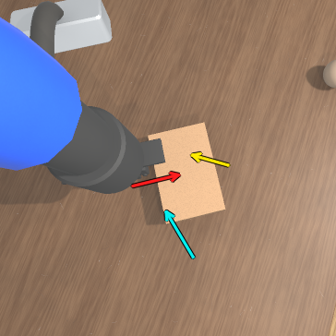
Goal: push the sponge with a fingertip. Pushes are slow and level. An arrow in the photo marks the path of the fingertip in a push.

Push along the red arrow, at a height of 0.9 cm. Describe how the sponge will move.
It slides along with almost no turn.
